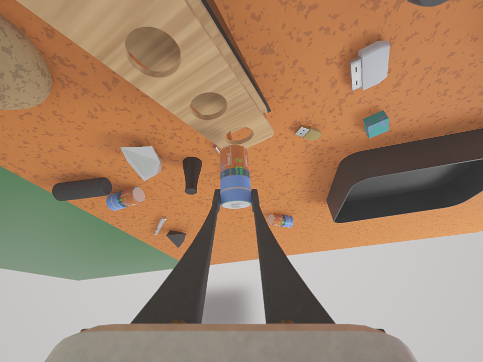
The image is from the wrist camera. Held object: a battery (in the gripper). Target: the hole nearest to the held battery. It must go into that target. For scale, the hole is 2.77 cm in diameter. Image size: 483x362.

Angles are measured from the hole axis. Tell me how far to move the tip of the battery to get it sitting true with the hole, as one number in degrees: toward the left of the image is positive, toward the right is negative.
8°
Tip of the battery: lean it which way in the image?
Left
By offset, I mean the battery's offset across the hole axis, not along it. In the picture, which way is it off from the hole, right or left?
left
